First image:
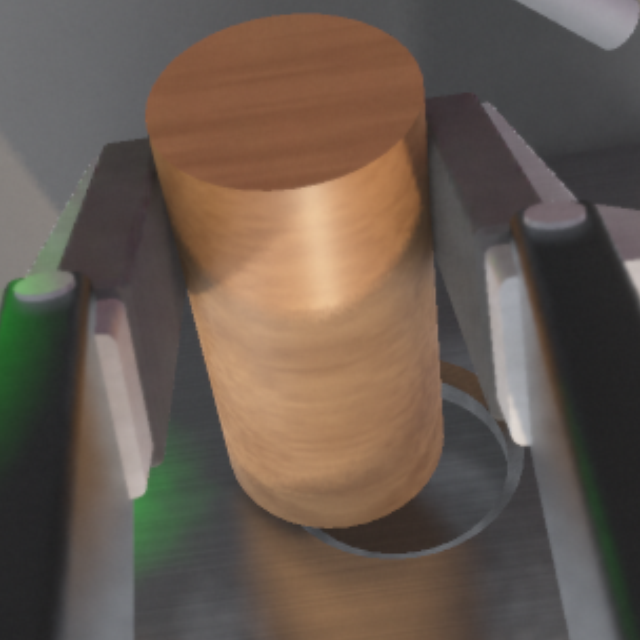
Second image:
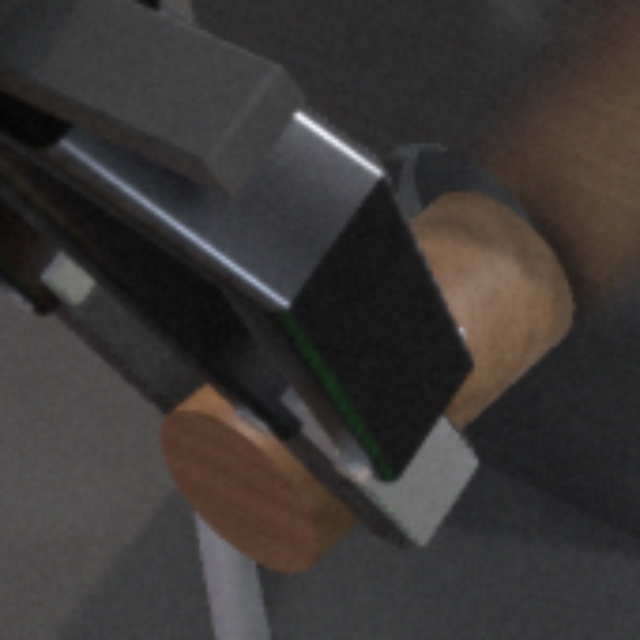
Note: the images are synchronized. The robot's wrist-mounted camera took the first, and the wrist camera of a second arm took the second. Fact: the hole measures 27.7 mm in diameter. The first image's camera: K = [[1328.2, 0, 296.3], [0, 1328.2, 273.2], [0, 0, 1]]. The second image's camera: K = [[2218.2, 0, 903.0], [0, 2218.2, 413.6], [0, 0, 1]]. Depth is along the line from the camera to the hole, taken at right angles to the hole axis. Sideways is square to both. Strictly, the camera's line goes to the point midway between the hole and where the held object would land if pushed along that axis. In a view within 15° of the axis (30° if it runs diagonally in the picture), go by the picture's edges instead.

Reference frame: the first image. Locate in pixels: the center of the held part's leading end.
(335,436)
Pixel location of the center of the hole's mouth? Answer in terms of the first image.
(396,450)
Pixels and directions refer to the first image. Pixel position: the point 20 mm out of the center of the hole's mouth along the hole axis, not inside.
(382,345)
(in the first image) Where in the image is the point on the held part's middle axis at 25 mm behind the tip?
(315,302)
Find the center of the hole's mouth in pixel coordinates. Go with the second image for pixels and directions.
(464,234)
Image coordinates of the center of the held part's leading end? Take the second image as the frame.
(499,270)
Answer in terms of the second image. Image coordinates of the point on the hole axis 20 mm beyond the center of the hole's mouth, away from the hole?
(376,311)
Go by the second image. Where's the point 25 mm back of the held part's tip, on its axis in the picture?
(387,366)
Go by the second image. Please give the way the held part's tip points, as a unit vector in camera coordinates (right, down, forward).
[0.52, -0.58, 0.63]
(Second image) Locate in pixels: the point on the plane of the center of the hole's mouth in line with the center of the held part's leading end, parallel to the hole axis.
(505,264)
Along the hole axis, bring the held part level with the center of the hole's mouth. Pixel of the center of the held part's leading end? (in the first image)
(336,443)
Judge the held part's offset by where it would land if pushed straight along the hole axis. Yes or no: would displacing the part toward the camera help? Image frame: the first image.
Yes
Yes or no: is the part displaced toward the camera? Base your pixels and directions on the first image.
No
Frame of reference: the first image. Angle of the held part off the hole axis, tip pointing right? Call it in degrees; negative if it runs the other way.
-1
